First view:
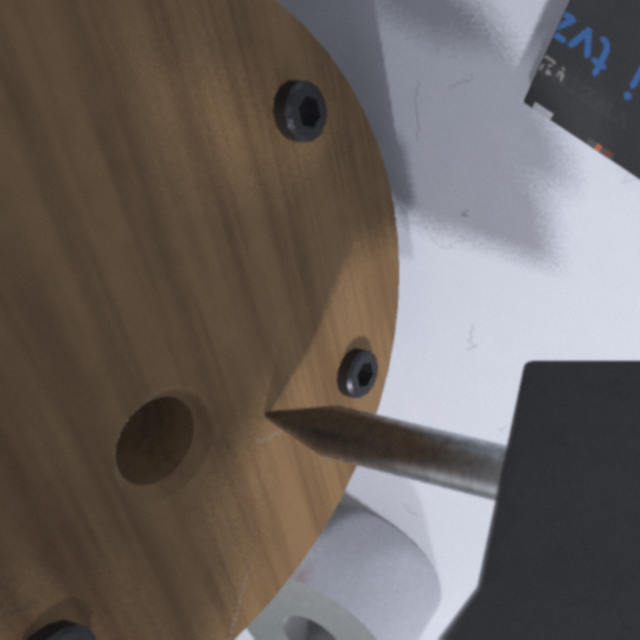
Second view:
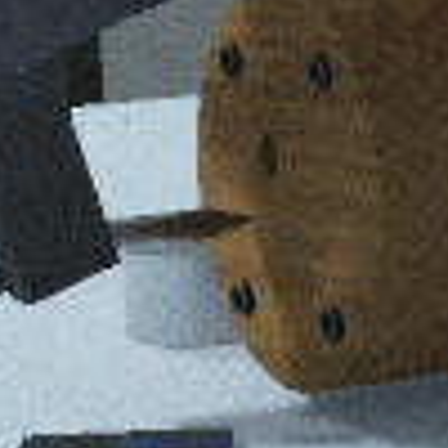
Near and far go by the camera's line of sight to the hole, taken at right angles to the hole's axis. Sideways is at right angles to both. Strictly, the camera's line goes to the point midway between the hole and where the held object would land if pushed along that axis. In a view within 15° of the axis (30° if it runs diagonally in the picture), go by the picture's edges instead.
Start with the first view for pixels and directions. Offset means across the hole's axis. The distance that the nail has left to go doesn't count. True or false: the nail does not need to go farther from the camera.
True
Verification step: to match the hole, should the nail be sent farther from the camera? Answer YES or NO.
NO
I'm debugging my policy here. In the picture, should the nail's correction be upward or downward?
Downward
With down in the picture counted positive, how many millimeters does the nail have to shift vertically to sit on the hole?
4.7 mm
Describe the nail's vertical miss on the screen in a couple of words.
Too far up
